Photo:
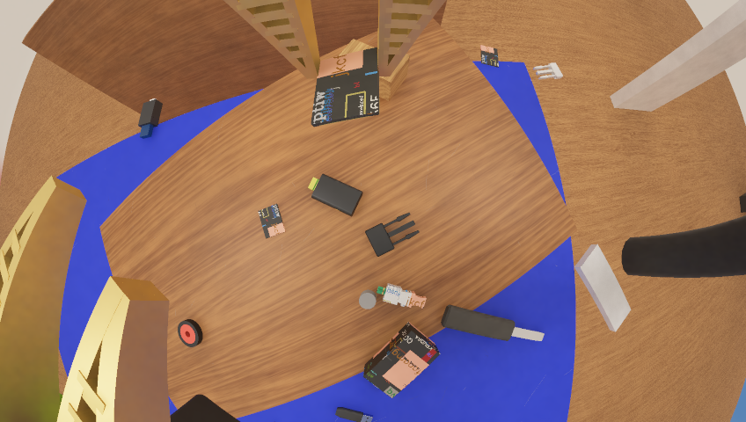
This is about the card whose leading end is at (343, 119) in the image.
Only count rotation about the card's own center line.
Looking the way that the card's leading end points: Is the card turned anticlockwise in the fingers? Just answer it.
No
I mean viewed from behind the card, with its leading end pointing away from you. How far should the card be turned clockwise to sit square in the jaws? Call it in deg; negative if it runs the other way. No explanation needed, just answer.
-16
